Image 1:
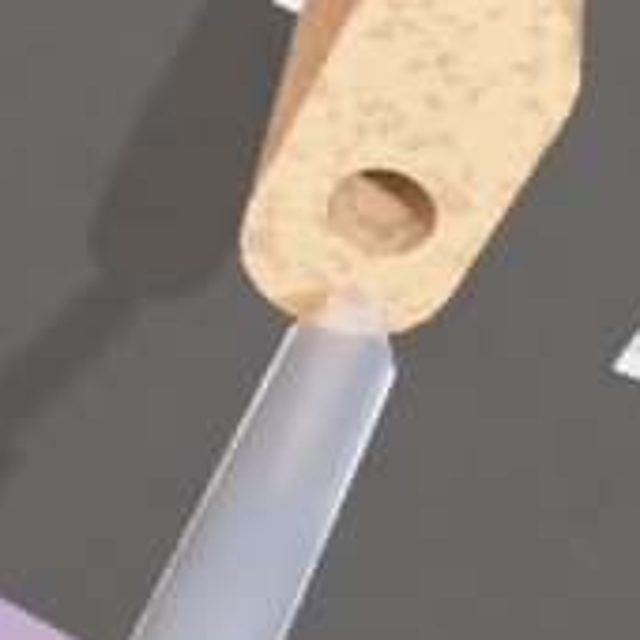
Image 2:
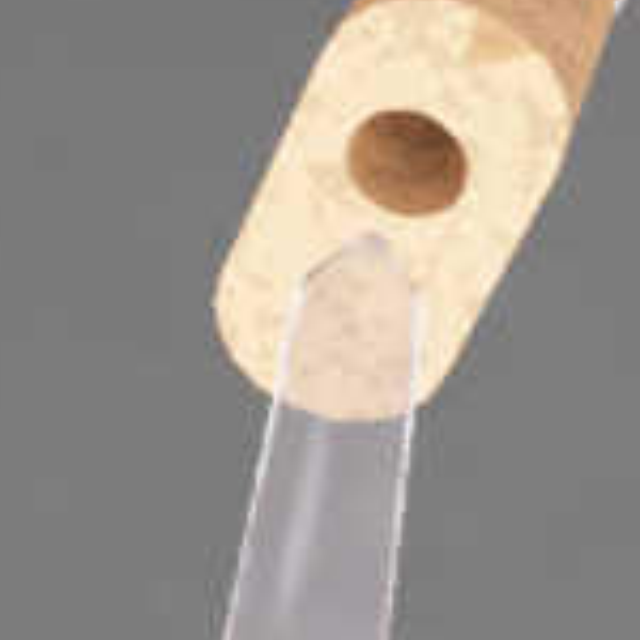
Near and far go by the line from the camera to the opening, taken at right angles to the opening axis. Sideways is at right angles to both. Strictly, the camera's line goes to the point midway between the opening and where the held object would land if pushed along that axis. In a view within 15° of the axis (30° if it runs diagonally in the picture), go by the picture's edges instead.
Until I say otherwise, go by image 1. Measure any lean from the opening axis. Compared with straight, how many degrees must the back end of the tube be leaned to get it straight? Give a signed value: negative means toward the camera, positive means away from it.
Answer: +3°
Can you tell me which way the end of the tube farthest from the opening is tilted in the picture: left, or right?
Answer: Left
